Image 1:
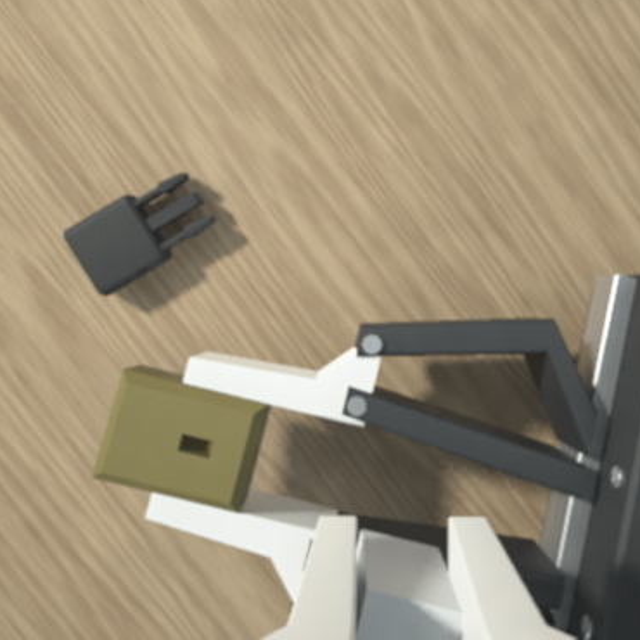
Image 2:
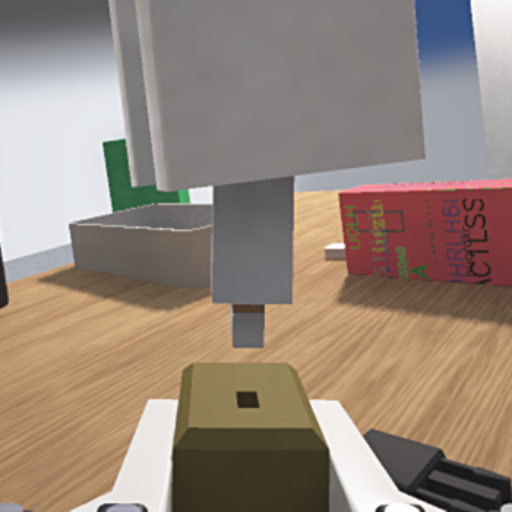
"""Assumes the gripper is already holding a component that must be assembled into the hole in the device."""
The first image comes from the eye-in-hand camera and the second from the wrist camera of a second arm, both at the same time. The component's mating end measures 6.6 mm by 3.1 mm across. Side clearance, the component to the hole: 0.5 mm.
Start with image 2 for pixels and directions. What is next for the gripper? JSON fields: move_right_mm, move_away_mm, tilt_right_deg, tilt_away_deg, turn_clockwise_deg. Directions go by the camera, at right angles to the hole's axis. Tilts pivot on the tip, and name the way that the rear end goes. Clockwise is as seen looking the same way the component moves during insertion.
{"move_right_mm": 0.3, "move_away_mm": 46.7, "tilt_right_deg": 0, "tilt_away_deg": 0, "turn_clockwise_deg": 0}
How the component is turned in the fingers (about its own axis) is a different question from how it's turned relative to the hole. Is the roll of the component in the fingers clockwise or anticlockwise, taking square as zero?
Clockwise
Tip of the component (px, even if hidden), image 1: (393, 548)
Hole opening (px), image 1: (195, 446)
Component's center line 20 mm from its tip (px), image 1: (402, 590)
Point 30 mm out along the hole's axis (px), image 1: (161, 477)
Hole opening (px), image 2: (247, 399)
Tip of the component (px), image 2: (246, 338)
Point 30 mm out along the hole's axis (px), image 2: (249, 240)
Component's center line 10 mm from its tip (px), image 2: (247, 243)
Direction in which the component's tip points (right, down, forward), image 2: [-0.01, 1.00, 0.02]
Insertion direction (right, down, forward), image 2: [-0.01, 1.00, 0.02]
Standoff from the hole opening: 26.3 mm
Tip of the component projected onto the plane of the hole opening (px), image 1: (384, 508)
